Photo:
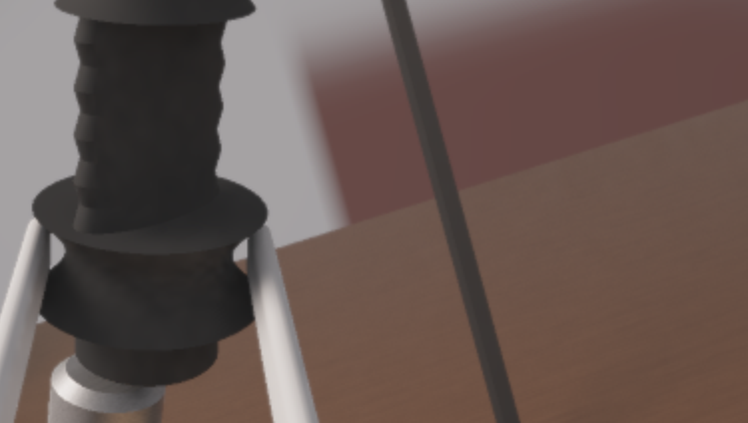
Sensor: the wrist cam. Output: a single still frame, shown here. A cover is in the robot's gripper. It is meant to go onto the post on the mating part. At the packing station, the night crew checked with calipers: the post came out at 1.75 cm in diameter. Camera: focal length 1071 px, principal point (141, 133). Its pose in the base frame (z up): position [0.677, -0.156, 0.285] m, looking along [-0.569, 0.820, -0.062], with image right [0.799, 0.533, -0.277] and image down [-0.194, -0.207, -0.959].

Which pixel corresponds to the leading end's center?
(146, 349)
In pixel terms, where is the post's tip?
(109, 369)
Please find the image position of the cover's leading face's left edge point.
(74, 347)
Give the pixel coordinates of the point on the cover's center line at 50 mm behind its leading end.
(154, 29)
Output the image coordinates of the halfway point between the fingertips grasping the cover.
(148, 247)
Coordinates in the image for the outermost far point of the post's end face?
(112, 347)
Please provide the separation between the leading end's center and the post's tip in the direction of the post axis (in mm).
3 mm
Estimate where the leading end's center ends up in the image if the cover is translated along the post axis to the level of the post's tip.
(144, 366)
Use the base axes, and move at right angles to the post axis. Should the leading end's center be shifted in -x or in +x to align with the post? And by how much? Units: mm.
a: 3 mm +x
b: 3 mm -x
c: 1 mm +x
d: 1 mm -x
b
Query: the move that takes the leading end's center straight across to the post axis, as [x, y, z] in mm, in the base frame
[-3.2, -4.4, 1.5]
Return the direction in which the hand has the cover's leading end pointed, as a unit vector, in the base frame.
[-0.37, 0.04, -0.93]
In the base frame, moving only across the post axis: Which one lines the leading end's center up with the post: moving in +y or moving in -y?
-y
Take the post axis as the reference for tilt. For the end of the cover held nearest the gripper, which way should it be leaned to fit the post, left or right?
right
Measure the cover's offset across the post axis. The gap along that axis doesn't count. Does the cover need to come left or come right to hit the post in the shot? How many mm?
Left, 5 mm
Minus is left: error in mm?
5 mm
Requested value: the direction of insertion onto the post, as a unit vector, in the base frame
[-0.43, 0.00, -0.90]
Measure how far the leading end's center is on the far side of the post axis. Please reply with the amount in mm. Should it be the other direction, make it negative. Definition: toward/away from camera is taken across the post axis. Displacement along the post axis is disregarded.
2
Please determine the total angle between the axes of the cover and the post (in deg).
4°
